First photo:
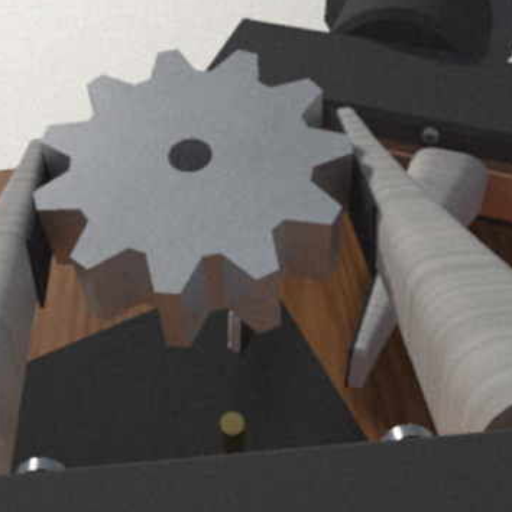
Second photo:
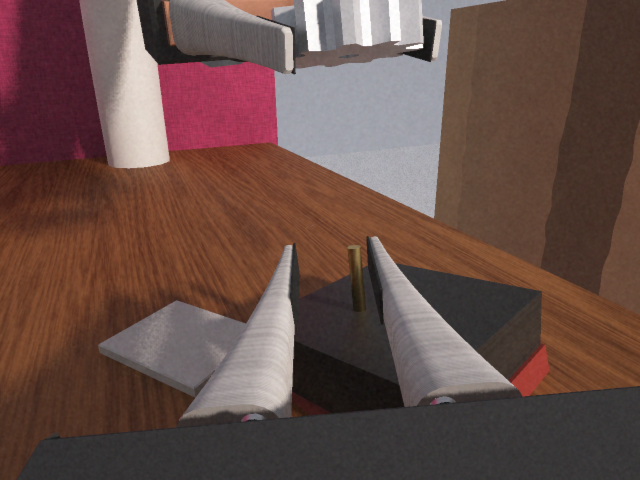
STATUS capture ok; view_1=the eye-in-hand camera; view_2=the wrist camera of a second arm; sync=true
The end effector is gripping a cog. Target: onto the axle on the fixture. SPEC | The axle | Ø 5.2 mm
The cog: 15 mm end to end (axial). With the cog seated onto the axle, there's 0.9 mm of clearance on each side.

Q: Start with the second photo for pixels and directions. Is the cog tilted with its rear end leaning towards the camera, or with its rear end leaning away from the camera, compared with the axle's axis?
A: away
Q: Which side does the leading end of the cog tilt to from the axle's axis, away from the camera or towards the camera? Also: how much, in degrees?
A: towards, 2°
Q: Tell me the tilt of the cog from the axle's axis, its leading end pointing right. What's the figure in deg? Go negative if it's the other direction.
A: 0
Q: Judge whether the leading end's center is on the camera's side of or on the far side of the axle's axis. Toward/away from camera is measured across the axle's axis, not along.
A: camera's side
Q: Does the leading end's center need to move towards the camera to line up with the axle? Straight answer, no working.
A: no
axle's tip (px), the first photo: (232, 423)
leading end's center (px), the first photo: (198, 212)
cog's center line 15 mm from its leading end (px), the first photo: (190, 155)
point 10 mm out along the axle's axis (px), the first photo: (230, 402)
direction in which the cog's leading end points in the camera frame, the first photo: [0.11, 0.68, 0.73]
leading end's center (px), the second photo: (349, 56)
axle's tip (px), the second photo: (354, 247)
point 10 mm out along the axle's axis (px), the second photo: (351, 222)
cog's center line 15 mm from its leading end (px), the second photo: (344, 8)
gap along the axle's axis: 69 mm
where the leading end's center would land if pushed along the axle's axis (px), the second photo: (365, 248)
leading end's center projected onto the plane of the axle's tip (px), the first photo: (219, 402)
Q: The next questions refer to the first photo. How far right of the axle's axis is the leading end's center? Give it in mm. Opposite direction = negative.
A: -2
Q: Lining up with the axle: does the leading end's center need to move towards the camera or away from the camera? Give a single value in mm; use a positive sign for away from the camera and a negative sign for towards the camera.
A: -5
